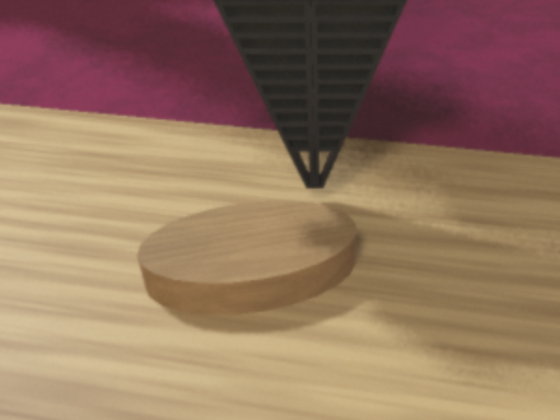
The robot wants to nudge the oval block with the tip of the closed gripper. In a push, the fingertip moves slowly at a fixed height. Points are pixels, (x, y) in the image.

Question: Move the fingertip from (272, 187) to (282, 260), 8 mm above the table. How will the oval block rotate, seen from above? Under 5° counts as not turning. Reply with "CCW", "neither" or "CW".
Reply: CW
